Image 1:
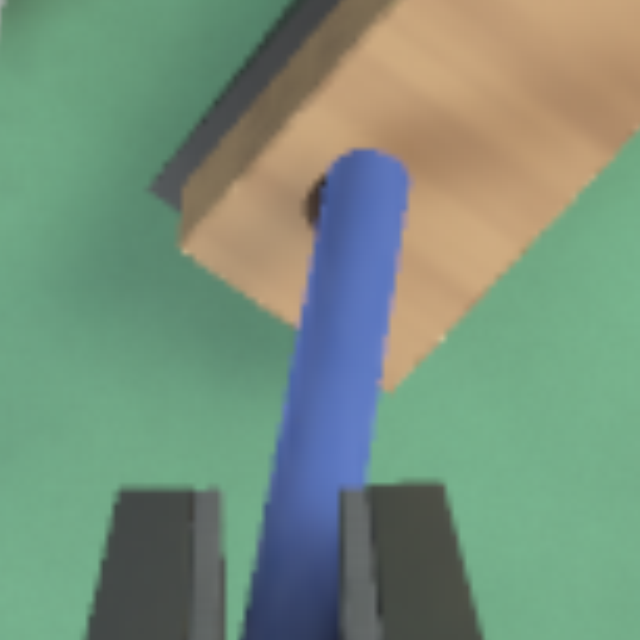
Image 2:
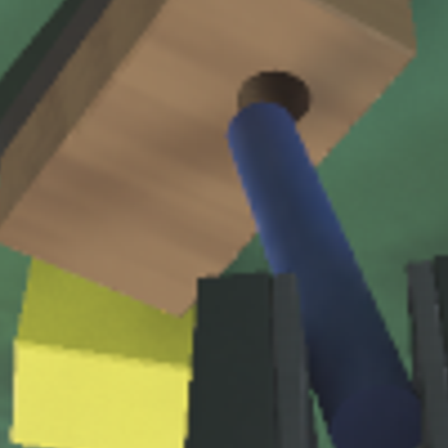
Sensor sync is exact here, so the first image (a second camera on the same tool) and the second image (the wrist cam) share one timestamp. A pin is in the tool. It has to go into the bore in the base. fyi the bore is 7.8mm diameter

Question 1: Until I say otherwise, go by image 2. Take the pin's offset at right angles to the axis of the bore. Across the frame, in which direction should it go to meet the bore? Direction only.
right

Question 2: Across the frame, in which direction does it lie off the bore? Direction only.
left

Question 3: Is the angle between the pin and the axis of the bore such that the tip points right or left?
left

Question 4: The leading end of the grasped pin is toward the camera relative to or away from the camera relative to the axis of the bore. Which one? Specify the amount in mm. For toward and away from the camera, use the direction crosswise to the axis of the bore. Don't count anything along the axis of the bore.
away, 3.4 mm

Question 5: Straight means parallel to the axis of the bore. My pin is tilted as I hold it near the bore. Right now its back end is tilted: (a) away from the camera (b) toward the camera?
b
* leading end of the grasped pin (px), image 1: x=368, y=180
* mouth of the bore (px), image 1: x=348, y=207
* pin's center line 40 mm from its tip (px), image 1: x=308, y=536
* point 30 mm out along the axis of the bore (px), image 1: x=362, y=370
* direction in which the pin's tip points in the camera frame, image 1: [0.14, -0.71, 0.68]
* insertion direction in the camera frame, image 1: [0.00, -0.46, 0.89]
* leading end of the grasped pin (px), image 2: x=261, y=134
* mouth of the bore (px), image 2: x=274, y=100
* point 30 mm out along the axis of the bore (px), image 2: x=285, y=310
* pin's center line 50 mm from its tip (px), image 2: x=354, y=366
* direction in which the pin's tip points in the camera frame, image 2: [-0.22, -0.48, 0.85]
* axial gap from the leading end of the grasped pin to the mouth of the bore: 1.4 mm
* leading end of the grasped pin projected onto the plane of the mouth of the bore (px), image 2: x=261, y=125
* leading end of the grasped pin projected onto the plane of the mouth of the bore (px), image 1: x=367, y=173

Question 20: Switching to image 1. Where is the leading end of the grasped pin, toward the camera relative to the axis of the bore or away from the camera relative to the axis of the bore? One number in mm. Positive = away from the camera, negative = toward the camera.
-3.1

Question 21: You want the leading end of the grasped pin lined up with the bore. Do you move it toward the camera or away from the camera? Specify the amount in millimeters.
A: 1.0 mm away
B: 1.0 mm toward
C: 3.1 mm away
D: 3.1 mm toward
C
